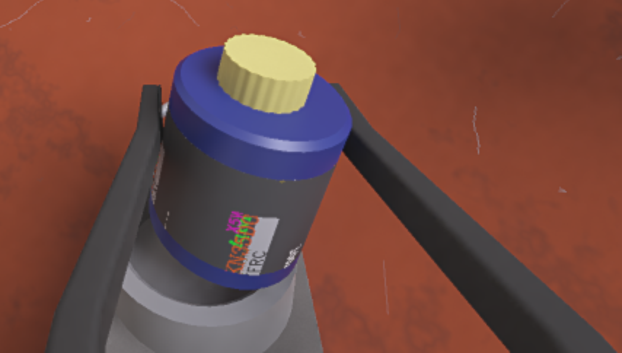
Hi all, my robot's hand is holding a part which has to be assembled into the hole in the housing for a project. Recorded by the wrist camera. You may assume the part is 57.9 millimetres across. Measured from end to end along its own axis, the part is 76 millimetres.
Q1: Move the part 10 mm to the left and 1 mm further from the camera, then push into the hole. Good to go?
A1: Not yet. Swing the part's back end 11 deg to the left, pivoting on its leading end. Then make that move, and push it straight in.

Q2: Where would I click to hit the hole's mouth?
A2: x=195, y=229

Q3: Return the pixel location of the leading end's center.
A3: x=221, y=221

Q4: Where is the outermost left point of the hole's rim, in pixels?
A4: x=123, y=220

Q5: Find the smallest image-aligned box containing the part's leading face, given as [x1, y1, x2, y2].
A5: [153, 170, 292, 287]

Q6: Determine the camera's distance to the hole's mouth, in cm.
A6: 21.4 cm

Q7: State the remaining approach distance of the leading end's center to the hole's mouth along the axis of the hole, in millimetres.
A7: 8 mm

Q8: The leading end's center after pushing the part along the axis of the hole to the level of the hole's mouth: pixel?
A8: x=220, y=235

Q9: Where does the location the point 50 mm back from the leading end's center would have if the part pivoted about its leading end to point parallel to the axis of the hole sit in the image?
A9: x=223, y=115
